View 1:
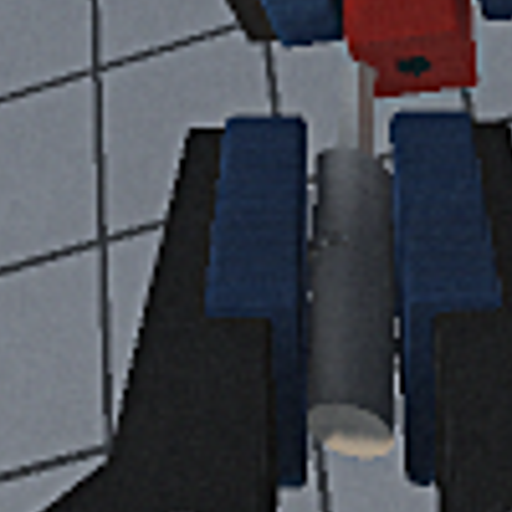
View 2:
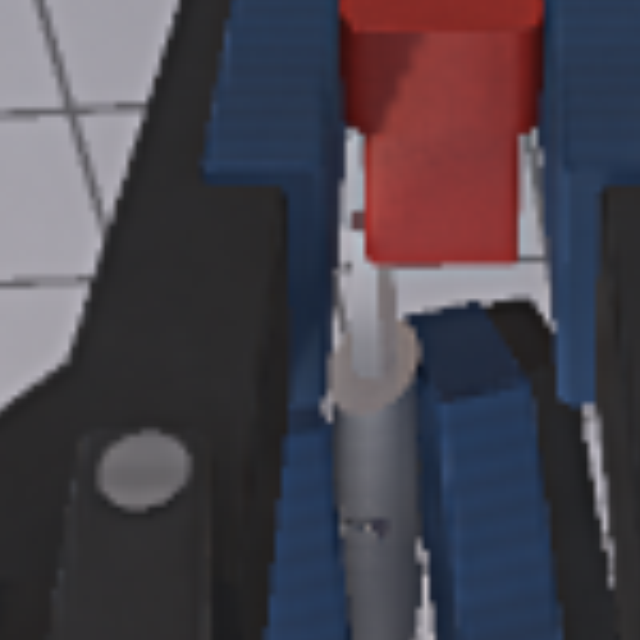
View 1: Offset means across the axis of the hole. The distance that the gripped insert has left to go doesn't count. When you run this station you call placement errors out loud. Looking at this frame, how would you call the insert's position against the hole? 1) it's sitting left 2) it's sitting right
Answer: 1

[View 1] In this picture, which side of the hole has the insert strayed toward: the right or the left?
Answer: It has strayed toward the left.

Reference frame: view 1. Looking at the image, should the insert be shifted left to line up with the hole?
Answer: No

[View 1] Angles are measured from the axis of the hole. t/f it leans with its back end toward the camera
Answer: true

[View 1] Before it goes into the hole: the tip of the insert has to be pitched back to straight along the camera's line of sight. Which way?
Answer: Toward the lens

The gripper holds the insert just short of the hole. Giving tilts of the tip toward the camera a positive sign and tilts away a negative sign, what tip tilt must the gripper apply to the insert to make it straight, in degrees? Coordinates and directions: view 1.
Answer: +10°
